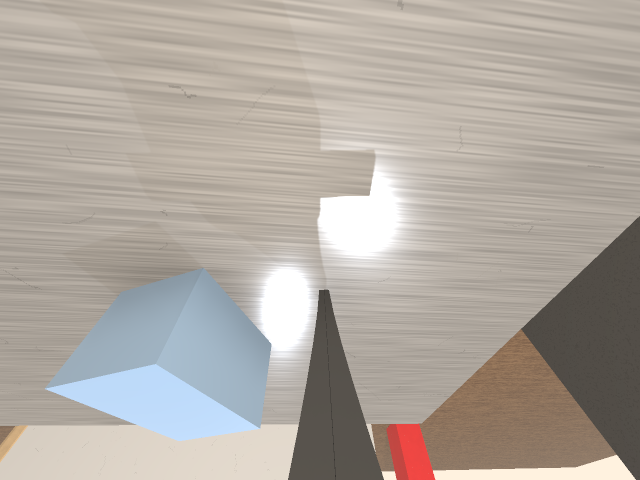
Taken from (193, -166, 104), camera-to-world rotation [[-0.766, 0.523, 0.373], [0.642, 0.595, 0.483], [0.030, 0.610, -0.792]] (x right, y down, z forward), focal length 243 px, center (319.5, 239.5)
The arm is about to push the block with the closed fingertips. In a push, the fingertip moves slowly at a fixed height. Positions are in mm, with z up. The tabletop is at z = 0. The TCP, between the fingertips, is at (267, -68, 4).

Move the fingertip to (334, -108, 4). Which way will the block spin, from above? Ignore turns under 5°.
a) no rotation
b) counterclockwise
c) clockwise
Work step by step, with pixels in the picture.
The push goes from (323, 297) to (206, 312).
In the picture, it goes mostly left.
The center of mass is at (190, 360). Projected to the push's height, it's at (203, 326).
The push's line passes above the center of mass.
Pushing left, above the center of mass, turns it counterclockwise.
Answer: b
